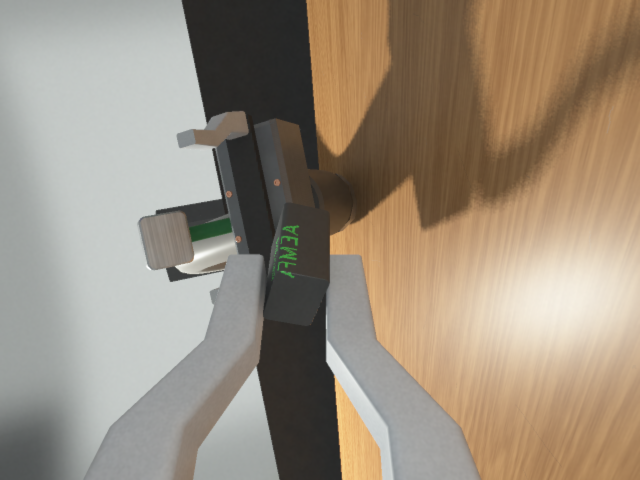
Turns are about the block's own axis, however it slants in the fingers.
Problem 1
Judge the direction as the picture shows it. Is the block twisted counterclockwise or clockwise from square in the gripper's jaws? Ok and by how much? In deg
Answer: 16° clockwise
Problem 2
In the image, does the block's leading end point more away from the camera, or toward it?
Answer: away
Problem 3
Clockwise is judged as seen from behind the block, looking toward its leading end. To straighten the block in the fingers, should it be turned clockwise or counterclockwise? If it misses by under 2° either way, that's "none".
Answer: counterclockwise
